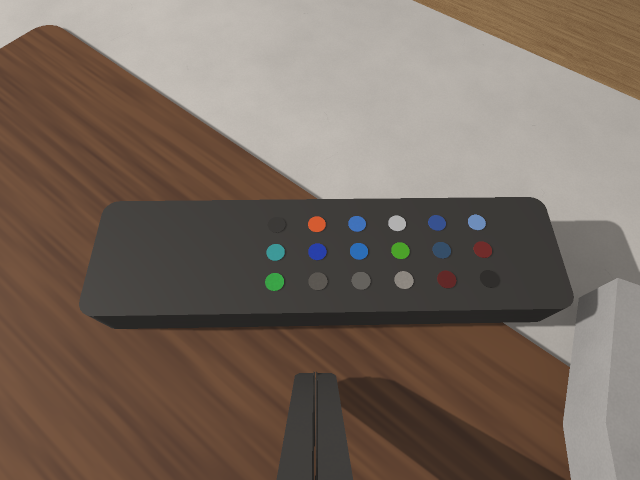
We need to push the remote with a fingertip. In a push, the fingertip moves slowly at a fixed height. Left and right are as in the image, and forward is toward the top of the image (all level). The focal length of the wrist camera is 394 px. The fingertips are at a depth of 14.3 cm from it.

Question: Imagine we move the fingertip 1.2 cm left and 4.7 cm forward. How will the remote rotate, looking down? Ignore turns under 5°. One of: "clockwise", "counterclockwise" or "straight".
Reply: clockwise
